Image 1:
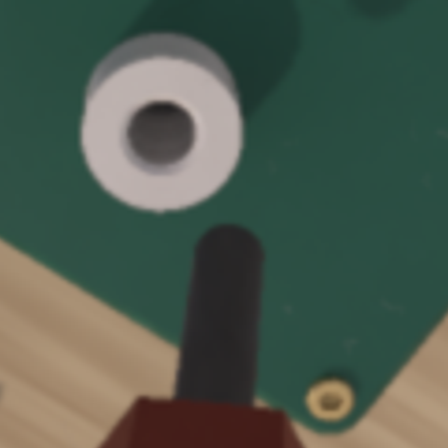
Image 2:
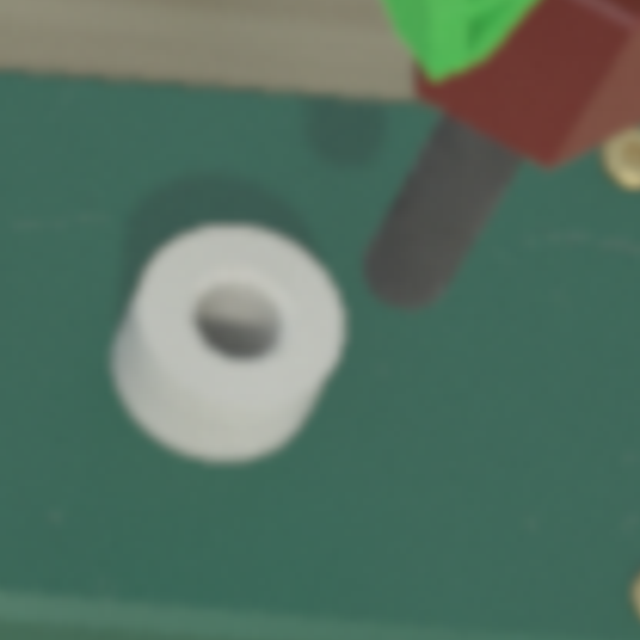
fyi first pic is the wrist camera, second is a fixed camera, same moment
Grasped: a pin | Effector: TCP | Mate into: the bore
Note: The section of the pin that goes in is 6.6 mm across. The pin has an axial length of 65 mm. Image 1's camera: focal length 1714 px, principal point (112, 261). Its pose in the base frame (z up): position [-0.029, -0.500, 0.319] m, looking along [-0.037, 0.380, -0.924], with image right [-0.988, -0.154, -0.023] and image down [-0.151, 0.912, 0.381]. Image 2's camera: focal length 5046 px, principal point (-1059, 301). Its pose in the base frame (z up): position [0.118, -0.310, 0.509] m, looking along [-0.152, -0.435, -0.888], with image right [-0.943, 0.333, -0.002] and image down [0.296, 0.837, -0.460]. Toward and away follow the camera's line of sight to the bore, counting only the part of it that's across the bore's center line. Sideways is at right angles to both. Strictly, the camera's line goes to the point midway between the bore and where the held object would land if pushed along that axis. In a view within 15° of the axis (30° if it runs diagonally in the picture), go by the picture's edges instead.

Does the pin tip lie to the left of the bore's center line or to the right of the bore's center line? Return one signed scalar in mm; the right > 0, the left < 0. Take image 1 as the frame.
5.8
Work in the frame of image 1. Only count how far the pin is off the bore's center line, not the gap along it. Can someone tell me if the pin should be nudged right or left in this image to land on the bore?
It should be nudged left.
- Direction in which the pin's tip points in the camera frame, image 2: [0.05, 0.38, 0.93]
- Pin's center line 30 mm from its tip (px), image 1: (211, 420)
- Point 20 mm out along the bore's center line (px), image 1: (162, 205)
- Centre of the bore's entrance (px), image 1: (161, 135)
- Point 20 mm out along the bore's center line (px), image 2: (300, 194)
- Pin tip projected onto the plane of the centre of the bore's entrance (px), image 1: (223, 203)
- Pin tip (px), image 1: (229, 255)
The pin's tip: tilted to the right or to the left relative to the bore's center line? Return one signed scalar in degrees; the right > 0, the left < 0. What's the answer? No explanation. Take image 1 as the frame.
5.0
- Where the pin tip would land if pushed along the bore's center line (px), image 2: (359, 353)
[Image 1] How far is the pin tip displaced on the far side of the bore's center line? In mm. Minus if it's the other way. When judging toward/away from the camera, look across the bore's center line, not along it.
7.6
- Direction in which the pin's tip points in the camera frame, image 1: [0.11, -0.43, 0.90]
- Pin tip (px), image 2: (405, 269)
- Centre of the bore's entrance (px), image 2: (240, 315)
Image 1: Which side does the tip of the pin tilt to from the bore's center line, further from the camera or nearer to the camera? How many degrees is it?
Nearer, 3.0°
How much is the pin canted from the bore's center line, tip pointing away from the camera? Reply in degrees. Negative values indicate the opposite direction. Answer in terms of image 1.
-3.0
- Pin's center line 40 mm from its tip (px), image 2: (534, 46)
